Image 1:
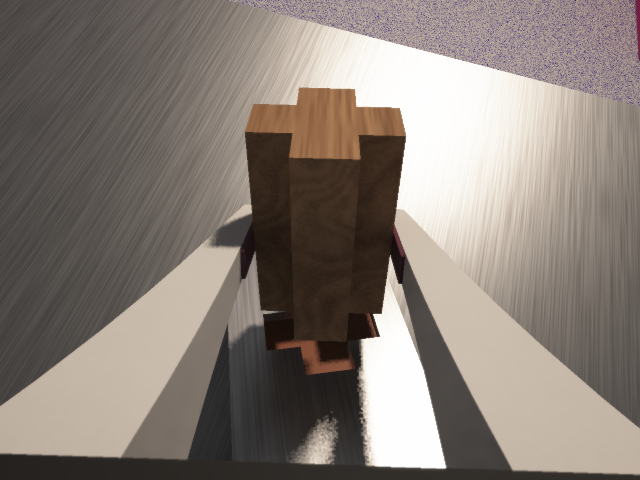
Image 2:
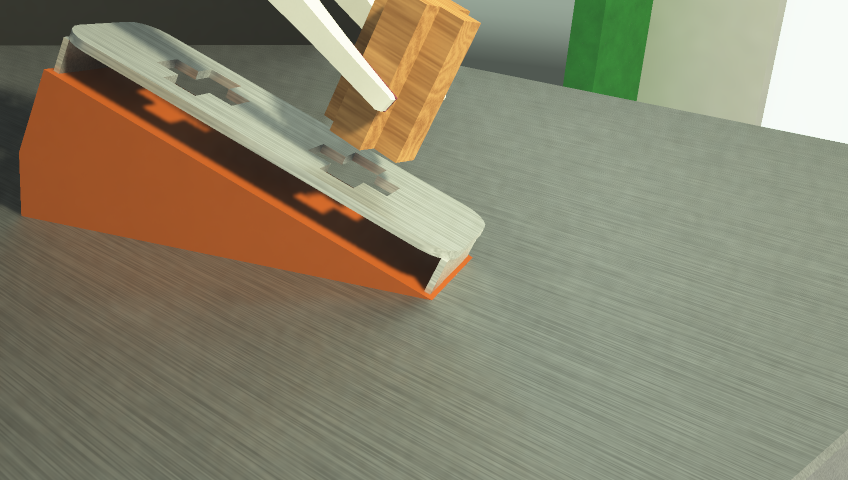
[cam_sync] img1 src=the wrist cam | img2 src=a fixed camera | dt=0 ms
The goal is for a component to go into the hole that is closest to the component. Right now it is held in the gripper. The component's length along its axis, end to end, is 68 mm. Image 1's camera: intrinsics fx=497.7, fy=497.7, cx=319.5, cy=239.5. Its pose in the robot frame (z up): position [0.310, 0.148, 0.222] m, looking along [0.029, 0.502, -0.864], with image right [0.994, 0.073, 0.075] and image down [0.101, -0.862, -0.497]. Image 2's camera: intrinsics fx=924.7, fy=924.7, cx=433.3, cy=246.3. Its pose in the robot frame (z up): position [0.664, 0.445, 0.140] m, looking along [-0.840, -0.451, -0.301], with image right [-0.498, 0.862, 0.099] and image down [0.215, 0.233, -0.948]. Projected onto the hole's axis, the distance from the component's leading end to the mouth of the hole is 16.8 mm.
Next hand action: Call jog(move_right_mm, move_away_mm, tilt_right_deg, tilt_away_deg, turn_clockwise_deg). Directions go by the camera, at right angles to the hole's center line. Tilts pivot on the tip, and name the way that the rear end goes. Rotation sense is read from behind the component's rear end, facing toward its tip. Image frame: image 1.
jog(-0.1, 0.0, 0, 0, -11)
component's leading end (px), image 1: [321, 294]
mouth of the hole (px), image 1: [320, 325]
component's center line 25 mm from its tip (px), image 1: [323, 240]
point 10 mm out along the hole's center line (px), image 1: [321, 307]
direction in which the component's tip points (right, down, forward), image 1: [-0.02, 0.77, 0.64]
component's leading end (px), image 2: [369, 137]
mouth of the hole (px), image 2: [354, 169]
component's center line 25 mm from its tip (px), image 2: [391, 88]
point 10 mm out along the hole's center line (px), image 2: [363, 150]
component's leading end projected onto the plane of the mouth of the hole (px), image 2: [354, 169]
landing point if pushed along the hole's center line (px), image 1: [320, 325]
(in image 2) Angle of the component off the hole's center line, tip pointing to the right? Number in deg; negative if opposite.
0
